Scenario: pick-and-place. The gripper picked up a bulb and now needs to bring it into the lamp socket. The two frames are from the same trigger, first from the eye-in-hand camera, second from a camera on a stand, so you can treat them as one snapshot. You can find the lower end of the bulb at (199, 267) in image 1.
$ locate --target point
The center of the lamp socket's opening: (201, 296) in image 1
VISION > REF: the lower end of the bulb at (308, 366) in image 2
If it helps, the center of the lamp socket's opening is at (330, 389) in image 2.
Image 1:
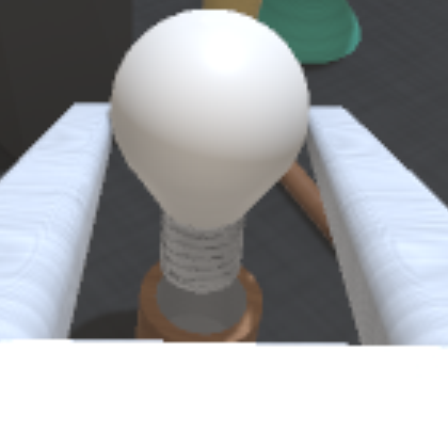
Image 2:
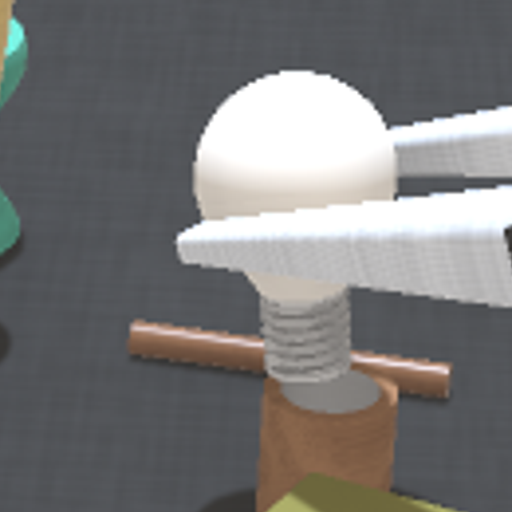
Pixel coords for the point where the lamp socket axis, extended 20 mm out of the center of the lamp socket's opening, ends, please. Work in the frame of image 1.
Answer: (214, 212)
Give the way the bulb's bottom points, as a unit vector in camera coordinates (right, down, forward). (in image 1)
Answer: [-0.04, 0.86, 0.51]
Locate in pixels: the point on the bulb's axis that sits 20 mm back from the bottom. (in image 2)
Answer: (300, 247)
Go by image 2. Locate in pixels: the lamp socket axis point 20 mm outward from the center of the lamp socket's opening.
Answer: (339, 272)
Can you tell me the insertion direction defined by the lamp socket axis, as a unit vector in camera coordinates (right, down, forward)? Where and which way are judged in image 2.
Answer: [0.00, 0.84, 0.55]
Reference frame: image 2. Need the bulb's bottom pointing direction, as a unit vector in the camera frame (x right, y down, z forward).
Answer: [0.12, 0.86, 0.50]
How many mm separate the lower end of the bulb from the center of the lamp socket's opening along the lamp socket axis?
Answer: 2.7 mm
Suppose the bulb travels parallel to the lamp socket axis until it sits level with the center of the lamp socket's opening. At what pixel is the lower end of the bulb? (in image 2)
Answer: (307, 381)
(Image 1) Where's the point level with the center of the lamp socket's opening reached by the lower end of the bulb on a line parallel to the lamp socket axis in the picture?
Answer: (198, 277)
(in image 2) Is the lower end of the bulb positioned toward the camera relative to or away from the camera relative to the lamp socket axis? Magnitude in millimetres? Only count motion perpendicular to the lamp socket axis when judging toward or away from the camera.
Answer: 2.2 mm away
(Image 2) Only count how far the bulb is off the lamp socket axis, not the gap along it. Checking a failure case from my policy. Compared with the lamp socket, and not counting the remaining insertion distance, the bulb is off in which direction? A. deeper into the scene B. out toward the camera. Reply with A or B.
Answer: A
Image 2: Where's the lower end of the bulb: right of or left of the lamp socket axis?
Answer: Left
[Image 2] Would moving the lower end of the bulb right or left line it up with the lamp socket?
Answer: Right
